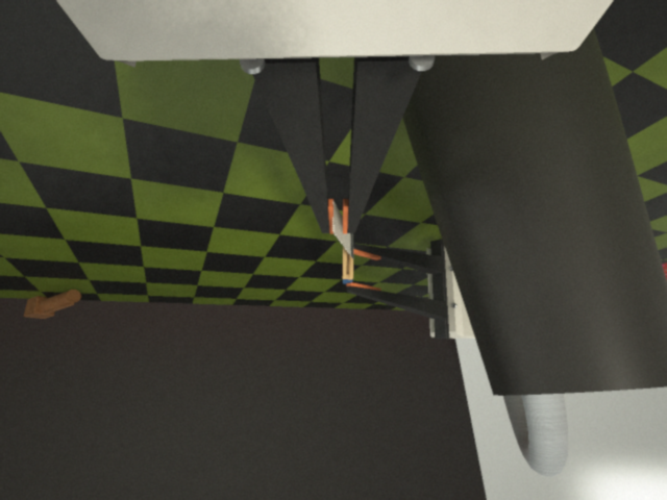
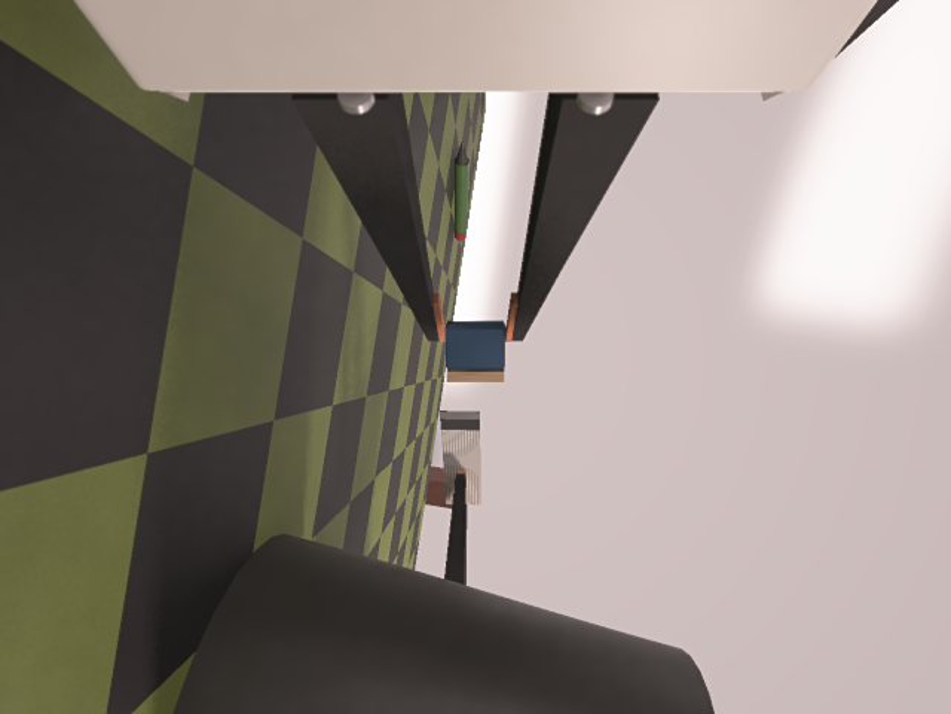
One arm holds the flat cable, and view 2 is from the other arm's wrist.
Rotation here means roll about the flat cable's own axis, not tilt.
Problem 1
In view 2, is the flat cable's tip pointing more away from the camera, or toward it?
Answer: toward

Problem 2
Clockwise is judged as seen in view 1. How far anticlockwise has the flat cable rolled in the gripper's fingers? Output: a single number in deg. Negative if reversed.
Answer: 1

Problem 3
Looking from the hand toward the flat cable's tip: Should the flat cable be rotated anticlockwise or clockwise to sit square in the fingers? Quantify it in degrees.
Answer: clockwise, 1°
